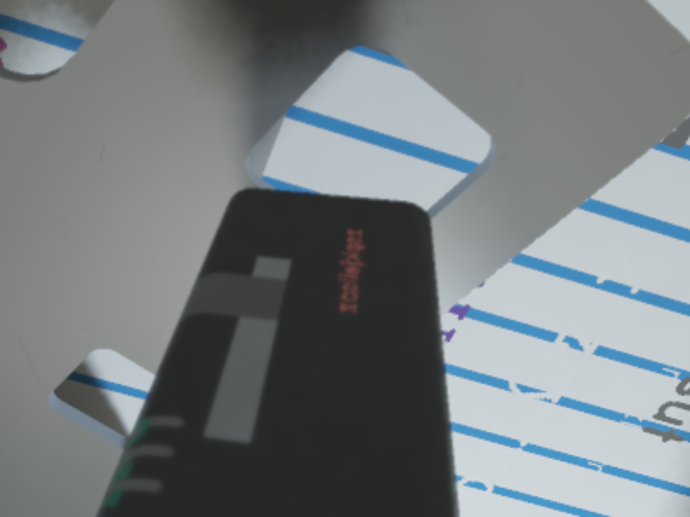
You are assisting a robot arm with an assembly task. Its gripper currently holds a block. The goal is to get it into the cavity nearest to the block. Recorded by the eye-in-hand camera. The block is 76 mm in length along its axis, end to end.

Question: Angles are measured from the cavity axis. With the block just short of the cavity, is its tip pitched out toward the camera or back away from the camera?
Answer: Back away from the camera
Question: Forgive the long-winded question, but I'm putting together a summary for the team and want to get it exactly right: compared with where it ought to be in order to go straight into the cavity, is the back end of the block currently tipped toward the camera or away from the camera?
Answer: Toward
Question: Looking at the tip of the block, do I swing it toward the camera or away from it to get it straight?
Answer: Toward
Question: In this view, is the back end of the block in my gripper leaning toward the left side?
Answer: Yes
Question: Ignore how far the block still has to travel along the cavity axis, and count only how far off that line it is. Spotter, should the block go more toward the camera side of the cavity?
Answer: Yes
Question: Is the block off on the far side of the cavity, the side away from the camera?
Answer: Yes
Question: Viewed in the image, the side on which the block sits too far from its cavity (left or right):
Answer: Left
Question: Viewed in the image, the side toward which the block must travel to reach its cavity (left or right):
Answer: Right
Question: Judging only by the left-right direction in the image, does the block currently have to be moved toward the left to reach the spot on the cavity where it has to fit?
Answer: No
